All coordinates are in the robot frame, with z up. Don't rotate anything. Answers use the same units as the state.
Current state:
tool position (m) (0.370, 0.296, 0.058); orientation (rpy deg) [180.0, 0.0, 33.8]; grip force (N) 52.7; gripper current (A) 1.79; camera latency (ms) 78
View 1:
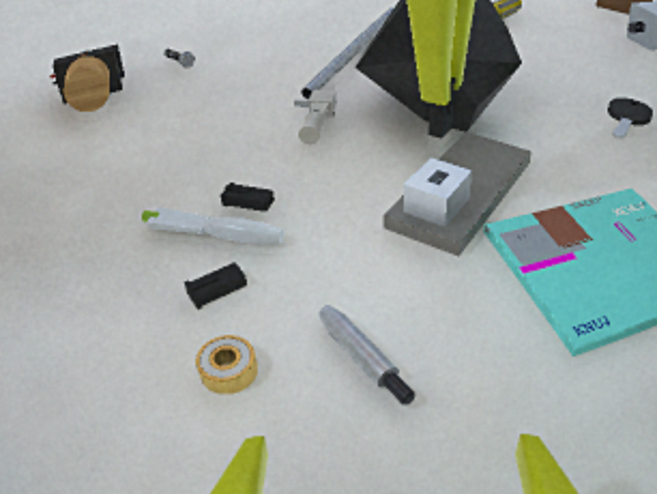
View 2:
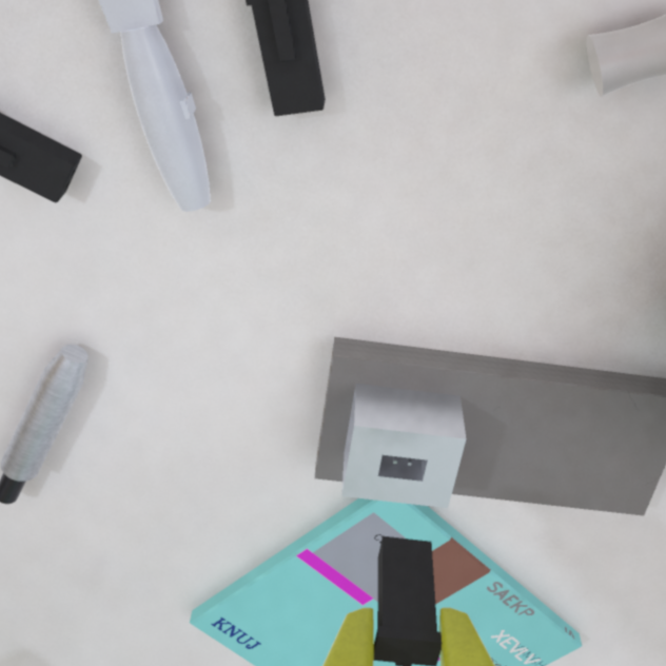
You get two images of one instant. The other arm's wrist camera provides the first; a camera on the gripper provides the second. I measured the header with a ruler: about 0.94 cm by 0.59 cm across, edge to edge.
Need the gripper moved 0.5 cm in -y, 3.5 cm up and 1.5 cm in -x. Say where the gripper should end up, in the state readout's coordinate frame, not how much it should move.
(0.355, 0.291, 0.093)
